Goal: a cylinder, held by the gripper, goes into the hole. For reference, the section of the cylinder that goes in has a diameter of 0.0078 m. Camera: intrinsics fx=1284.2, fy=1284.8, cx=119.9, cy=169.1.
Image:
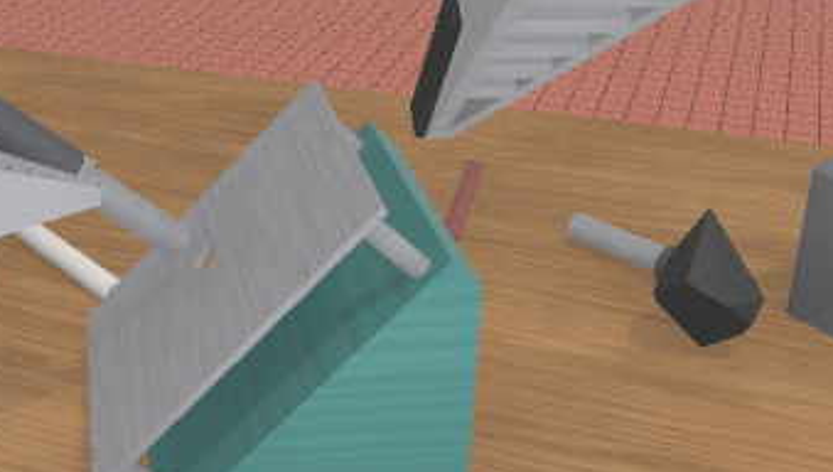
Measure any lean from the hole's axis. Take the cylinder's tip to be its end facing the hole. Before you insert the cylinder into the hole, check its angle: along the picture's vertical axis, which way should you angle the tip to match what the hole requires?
Down
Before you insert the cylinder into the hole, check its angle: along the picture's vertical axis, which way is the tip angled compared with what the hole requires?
Up
